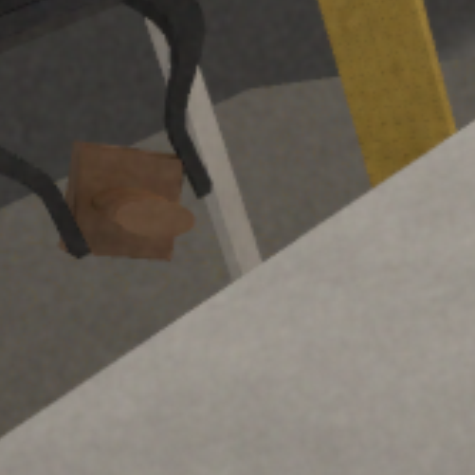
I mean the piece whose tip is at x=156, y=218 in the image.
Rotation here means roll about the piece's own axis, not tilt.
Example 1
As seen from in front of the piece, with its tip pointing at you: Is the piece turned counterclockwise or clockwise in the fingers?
clockwise
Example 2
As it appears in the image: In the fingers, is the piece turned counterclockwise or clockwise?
clockwise
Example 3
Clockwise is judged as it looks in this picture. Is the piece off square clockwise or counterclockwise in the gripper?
clockwise
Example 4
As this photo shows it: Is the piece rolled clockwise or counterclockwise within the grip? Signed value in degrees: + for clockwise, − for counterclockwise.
32
